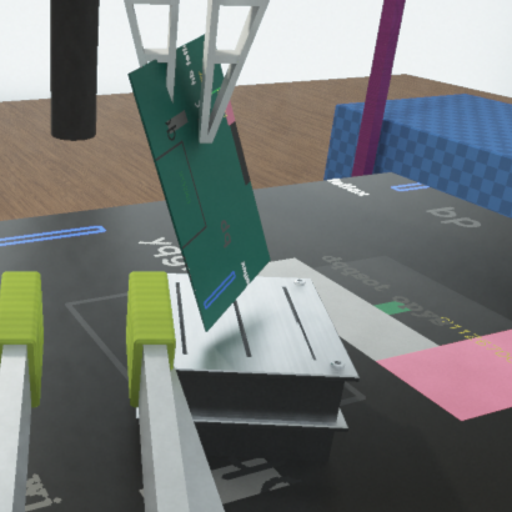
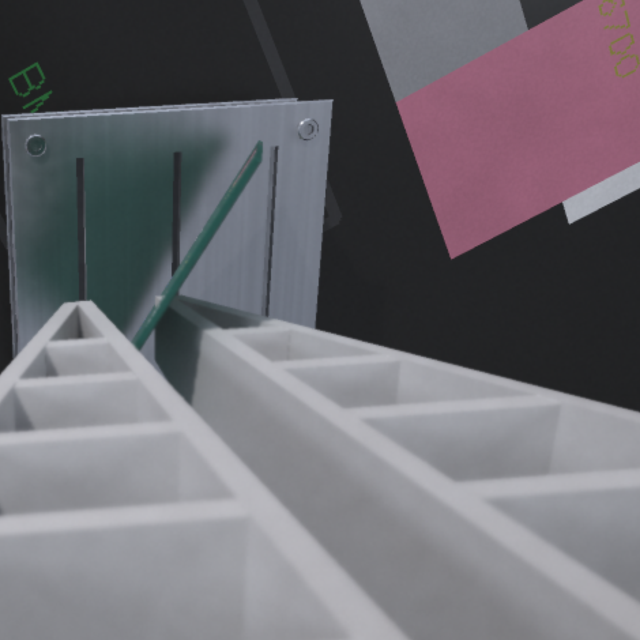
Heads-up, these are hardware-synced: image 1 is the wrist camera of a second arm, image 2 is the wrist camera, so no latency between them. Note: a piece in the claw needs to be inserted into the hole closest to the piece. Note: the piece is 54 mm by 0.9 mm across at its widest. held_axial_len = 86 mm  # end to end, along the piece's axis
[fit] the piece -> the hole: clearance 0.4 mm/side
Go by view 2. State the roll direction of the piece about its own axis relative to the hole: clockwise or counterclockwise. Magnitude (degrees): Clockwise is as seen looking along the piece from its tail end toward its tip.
31.4 degrees clockwise

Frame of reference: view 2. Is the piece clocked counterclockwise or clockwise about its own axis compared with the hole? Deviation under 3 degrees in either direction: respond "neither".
Clockwise

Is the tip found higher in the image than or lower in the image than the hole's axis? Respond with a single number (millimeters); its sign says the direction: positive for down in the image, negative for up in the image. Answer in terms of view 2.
-6

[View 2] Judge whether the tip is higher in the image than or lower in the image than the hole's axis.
Higher

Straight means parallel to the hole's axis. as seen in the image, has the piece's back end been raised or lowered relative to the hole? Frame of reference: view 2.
it's been raised.

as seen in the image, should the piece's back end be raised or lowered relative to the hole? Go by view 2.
it should be lowered.

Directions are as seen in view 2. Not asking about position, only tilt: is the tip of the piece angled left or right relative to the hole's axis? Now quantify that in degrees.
19.7 degrees right

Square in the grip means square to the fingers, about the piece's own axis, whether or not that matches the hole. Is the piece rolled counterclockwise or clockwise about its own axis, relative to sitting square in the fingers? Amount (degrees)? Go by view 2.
32.0 degrees clockwise
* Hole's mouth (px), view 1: (239, 317)
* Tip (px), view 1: (240, 294)
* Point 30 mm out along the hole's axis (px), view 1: (248, 237)
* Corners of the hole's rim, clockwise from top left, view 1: (228, 285), (232, 285), (251, 356), (246, 356)
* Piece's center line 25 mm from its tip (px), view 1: (222, 229)
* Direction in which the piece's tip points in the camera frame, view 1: [0.32, 0.87, 0.37]
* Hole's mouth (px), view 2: (175, 282)
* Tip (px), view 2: (185, 259)
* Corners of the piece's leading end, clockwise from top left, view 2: (255, 146), (259, 148), (124, 360), (120, 358)
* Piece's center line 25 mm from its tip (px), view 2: (174, 279)
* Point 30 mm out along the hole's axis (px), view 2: (216, 318)
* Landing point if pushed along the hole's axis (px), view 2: (178, 253)
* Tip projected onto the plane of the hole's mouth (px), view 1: (238, 309)

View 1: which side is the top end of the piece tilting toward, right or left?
left

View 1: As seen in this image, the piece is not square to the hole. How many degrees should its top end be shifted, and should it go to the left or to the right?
19.9 degrees, to the right
